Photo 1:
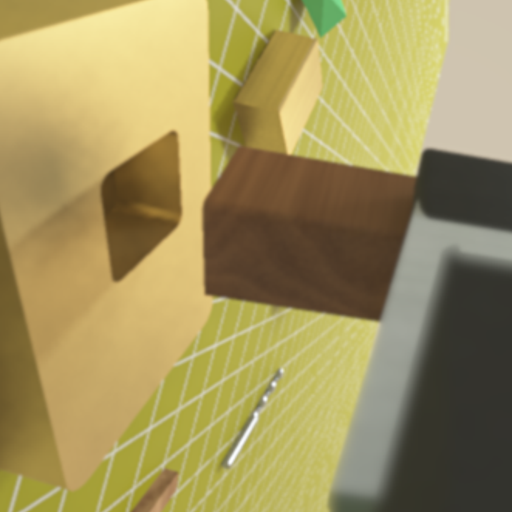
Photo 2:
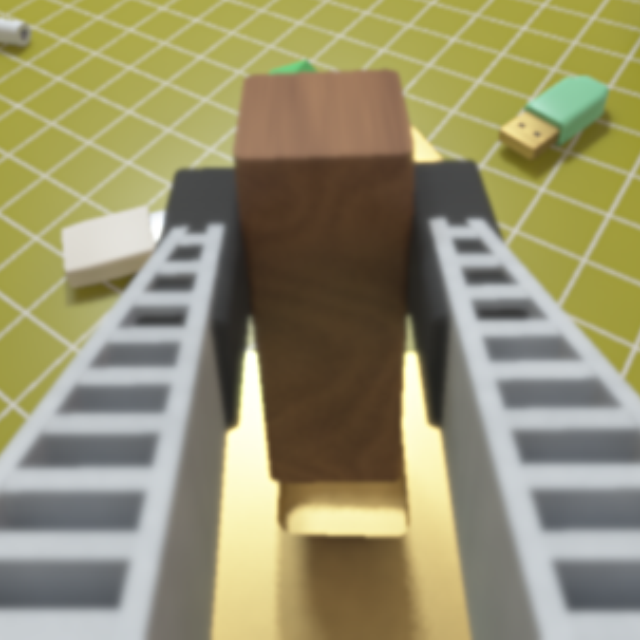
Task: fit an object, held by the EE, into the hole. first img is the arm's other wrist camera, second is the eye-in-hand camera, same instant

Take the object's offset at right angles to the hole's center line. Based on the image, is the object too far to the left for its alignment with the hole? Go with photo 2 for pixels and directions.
Yes
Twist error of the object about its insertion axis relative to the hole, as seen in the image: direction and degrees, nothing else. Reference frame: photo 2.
counterclockwise 2°
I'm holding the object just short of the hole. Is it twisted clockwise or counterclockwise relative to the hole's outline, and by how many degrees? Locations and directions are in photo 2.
Counterclockwise, 2 degrees.
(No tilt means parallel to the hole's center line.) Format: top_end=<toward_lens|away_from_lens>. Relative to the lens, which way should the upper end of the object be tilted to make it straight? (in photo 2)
top_end=toward_lens
